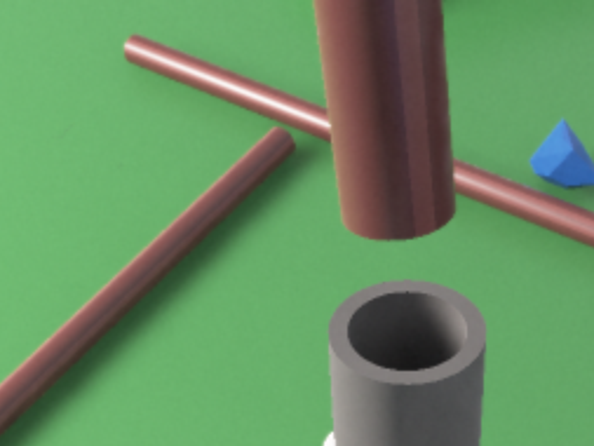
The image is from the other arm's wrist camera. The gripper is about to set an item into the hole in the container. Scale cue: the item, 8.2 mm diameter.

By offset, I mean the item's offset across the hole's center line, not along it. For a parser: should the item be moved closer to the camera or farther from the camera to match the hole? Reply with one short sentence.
It should be moved farther from the camera.

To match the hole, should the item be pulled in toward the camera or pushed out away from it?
Pushed out

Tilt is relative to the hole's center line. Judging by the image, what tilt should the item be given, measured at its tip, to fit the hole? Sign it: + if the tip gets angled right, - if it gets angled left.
-4.9°

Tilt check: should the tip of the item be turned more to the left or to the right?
left

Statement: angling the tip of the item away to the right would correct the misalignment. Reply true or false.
false

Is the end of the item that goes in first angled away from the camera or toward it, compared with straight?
toward

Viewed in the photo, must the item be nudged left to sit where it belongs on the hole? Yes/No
No

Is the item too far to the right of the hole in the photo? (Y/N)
N

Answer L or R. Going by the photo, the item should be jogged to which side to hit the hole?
R
